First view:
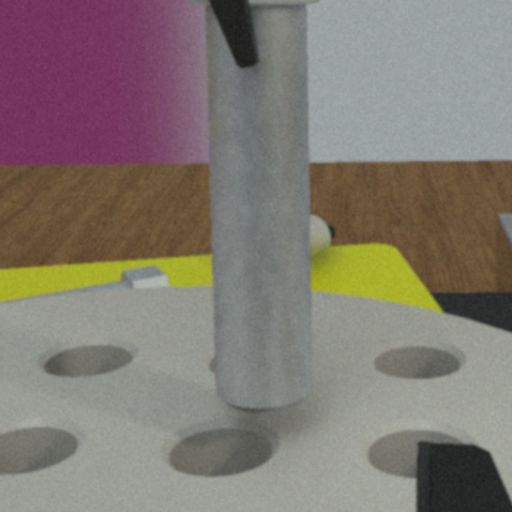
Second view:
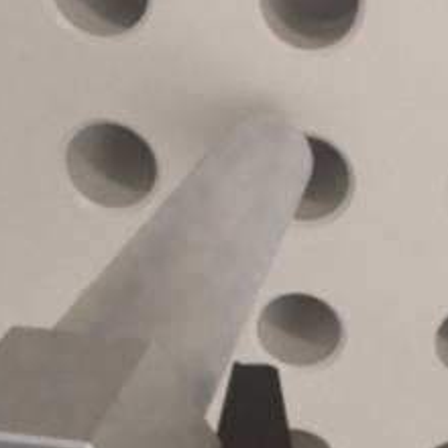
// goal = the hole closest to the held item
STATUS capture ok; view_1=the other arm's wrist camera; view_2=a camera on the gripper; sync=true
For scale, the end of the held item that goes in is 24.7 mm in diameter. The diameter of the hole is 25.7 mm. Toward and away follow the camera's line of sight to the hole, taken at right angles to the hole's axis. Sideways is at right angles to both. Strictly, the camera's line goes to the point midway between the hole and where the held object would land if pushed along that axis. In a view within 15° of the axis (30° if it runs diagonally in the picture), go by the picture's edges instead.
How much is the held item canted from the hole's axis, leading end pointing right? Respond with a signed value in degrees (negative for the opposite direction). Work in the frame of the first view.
0
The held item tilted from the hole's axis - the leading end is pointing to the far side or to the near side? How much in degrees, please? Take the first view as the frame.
3° to the near side
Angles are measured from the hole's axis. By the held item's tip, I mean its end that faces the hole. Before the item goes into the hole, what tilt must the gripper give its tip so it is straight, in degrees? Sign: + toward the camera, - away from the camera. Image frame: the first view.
-3°
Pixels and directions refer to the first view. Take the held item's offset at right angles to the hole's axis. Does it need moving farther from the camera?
No.
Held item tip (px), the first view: (264, 396)
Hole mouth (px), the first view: (220, 446)
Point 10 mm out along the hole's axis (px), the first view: (219, 408)
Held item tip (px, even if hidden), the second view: (266, 157)
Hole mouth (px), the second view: (302, 181)
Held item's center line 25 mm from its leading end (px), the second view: (242, 195)
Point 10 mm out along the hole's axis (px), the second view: (298, 195)
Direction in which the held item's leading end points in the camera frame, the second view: [0.09, -0.33, 0.94]
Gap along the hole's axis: 9.3 mm
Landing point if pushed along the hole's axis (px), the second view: (272, 145)
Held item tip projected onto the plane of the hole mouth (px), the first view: (265, 429)
